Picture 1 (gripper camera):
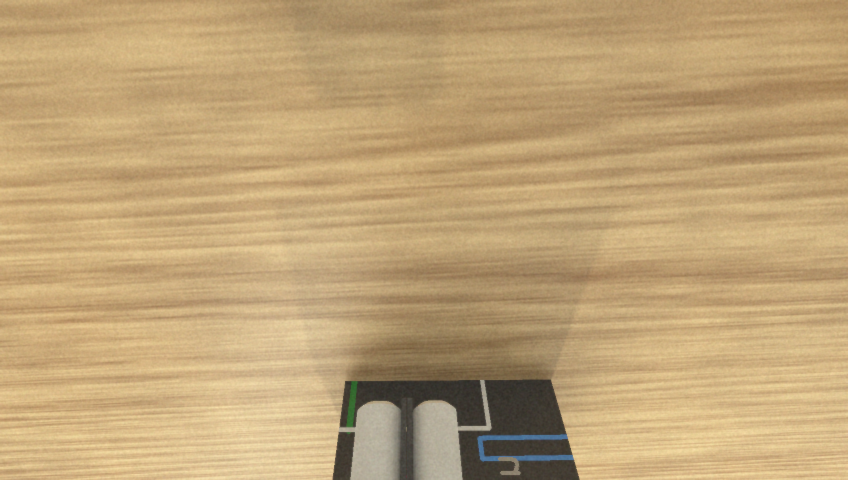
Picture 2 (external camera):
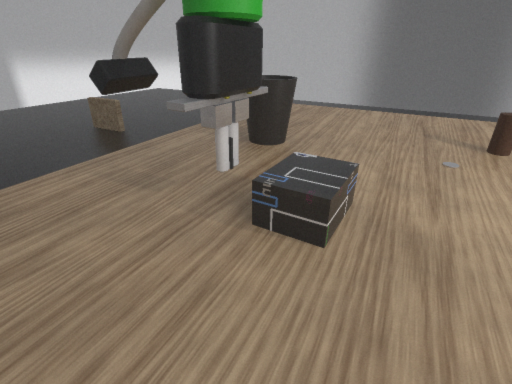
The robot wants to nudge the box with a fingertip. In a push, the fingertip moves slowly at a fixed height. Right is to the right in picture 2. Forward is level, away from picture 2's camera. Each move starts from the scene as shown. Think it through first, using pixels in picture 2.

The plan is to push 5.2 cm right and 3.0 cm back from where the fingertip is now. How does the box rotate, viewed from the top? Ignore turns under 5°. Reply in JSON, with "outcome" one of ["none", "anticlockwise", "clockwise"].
Center of mass: (307, 193)
Path: (228, 168) to (284, 181)
Looking along the push, its line passes 1.8 cm right of the center of mass.
Pushing on the right turns it counterclockwise.
Answer: {"outcome": "anticlockwise"}

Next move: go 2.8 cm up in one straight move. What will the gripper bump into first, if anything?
Path of the gripper's tip: (228, 168) to (227, 139)
Height above the table: 3.6 cm to 6.4 cm
Nothing is in the way.
Answer: Nothing

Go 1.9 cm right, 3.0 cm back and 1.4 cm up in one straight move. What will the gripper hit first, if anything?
Path of the gripper's tip: (228, 168) to (246, 166)
Height above the table: 3.6 cm to 4.9 cm
Nothing is in the way.
Answer: Nothing

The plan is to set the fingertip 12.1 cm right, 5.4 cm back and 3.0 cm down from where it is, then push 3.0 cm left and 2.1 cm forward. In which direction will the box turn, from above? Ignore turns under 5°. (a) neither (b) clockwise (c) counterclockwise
Center of mass: (307, 193)
Path: (367, 226) to (327, 213)
Looking along the push, its line passes 0.2 cm right of the center of mass.
That leaves almost no lever to turn it.
Answer: a

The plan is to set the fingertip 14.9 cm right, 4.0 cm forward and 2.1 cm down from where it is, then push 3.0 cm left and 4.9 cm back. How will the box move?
Center of mass: (307, 193)
Path: (364, 174) to (350, 193)
Looking along the push, its line passes 3.0 cm left of the center of mass.
Pushing on the left turns it clockwise.
Answer: It slides, and turns clockwise by about 15° (seen from above).
